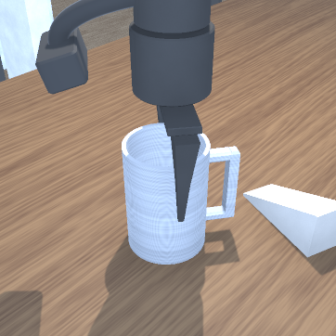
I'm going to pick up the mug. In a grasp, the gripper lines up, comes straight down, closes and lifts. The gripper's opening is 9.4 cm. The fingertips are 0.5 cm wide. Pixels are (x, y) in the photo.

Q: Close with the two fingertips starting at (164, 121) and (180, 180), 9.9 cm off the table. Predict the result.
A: It's held firmly, and lifts cleanly.
